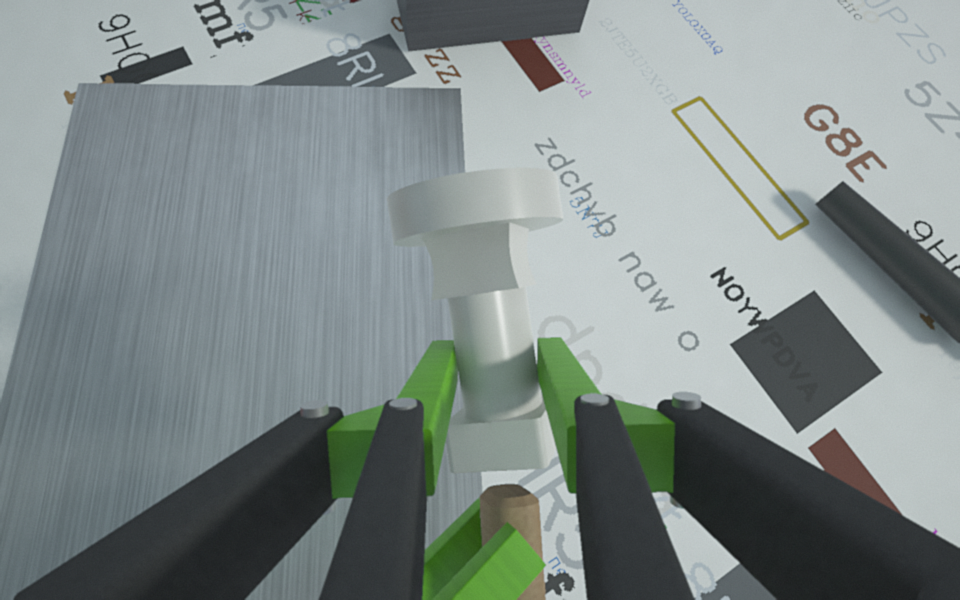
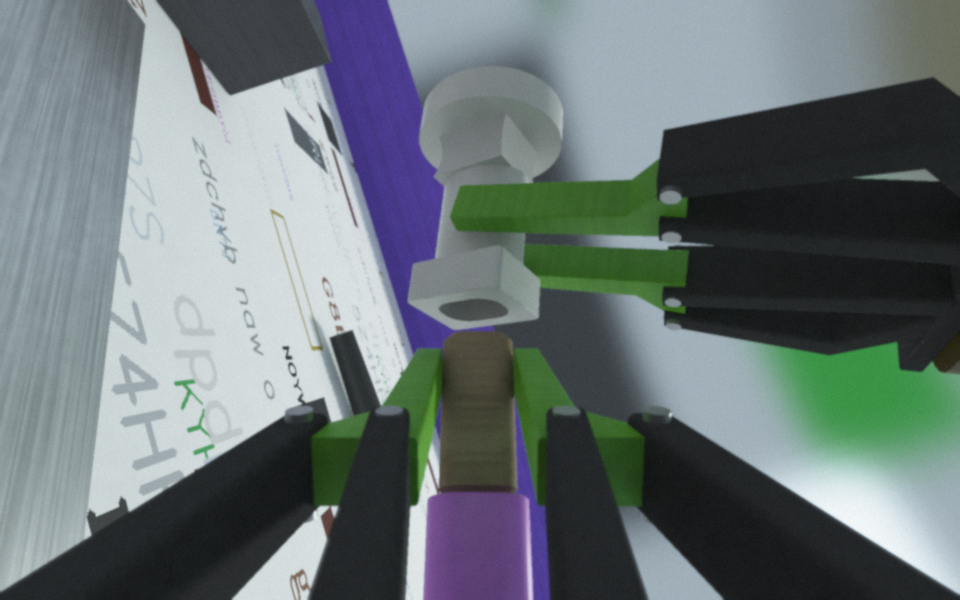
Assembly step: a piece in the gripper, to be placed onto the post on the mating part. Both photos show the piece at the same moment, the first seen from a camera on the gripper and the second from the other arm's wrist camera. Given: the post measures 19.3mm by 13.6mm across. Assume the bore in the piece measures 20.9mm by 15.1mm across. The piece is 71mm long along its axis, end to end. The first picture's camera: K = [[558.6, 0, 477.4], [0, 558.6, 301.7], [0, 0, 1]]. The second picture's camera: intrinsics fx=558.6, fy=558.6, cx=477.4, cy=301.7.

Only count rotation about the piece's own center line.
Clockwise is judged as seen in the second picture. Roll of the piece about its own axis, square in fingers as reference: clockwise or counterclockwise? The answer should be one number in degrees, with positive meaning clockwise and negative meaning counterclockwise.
-14
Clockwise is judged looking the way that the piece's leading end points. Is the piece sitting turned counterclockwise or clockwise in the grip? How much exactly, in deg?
clockwise, 14°
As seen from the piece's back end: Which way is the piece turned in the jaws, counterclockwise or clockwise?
clockwise
